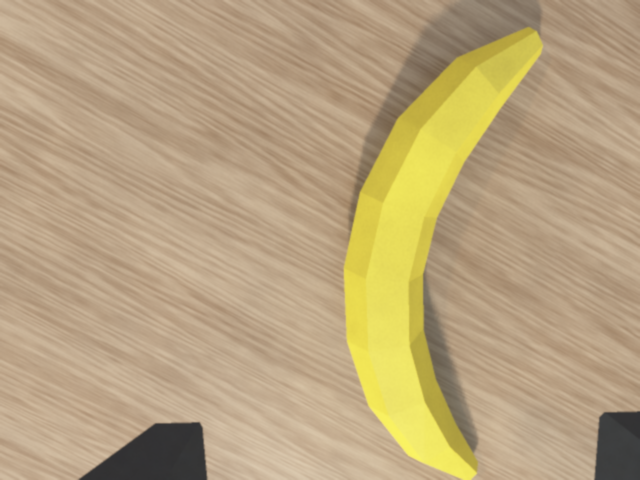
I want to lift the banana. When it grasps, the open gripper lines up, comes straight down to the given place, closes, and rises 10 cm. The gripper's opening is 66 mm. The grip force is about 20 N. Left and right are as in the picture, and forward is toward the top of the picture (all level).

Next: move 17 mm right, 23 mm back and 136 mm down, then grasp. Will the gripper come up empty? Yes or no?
No

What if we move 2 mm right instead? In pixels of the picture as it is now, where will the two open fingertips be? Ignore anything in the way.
(219, 462) and (610, 453)

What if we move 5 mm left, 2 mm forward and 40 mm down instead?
(225, 351) and (493, 343)
